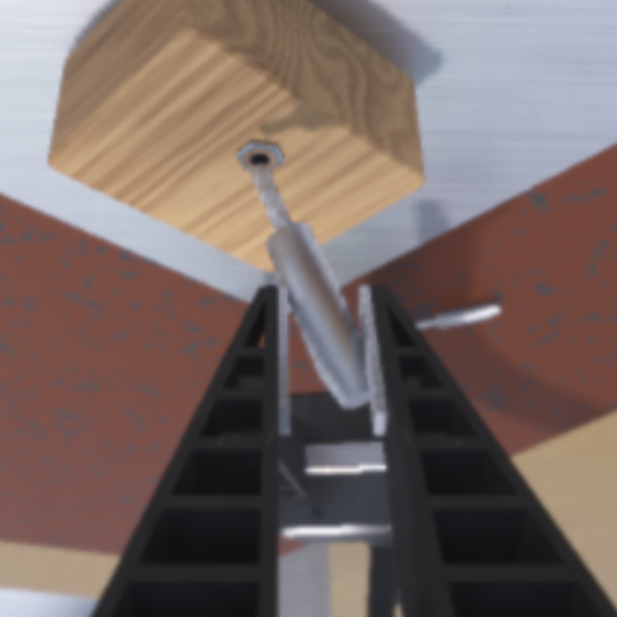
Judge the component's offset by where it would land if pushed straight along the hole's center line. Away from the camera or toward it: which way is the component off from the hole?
toward
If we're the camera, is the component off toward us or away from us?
toward us
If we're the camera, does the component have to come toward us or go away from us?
away from us
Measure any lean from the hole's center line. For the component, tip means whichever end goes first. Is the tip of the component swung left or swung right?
It's swung left.
